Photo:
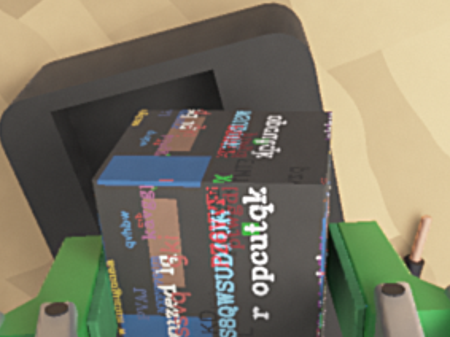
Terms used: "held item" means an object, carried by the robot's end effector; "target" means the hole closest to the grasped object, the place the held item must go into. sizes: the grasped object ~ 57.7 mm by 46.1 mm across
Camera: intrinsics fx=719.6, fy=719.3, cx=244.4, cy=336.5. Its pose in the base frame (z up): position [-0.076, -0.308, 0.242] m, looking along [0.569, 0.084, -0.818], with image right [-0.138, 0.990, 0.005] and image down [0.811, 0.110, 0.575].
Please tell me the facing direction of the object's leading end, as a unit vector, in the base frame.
[-0.05, 0.13, -0.99]

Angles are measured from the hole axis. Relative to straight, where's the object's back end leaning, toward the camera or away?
It's leaning away from the camera.

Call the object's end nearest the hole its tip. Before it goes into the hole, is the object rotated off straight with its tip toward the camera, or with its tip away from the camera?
It's rotated with its tip toward the camera.

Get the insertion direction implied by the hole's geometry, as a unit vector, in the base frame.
[0.00, 0.00, -1.00]

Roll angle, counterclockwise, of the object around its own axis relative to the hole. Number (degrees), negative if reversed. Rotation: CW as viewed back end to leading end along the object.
-12

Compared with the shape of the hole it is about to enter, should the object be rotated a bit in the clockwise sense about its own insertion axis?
No

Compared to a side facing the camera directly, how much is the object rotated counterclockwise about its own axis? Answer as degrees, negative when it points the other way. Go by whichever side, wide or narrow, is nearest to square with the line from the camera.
+16

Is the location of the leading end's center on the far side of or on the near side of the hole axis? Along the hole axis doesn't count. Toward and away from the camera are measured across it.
Near side

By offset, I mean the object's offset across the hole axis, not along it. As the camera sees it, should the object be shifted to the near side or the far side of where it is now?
the far side

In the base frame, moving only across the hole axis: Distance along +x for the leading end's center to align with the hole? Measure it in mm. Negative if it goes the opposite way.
+6.6

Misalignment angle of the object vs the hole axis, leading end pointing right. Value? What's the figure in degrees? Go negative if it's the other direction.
+7

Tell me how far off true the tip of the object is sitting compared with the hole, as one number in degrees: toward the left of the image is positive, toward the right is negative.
-7°

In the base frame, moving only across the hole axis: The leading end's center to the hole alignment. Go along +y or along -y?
-y
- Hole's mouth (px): (163, 188)
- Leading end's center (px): (240, 219)
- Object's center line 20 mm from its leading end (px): (229, 257)
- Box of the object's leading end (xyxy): [140, 109, 332, 313]
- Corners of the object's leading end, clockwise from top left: (140, 109), (332, 110), (325, 313), (165, 306)
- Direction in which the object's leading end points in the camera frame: [0.13, -0.60, 0.79]
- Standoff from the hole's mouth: 28.3 mm
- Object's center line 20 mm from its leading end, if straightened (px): (239, 255)
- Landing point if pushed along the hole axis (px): (240, 176)
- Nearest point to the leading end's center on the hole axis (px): (153, 231)
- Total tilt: 8°
